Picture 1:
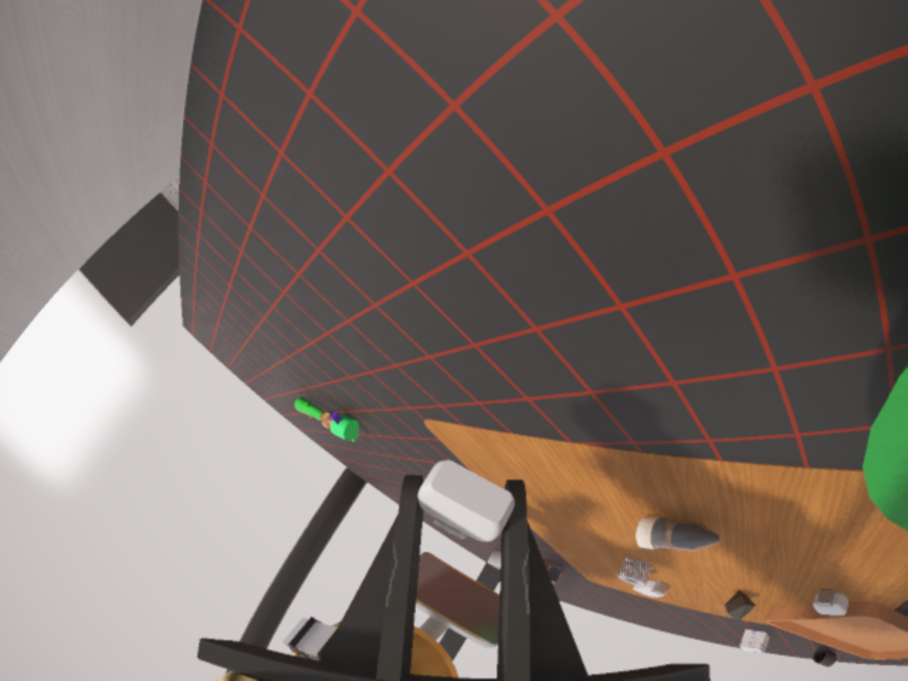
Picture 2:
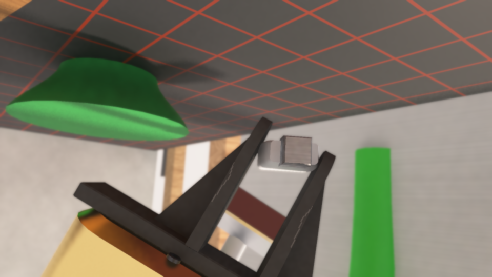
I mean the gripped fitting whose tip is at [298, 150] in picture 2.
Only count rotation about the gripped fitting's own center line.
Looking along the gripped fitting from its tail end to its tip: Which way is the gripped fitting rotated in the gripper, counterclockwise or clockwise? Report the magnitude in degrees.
26 degrees clockwise

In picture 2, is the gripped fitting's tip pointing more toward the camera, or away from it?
toward
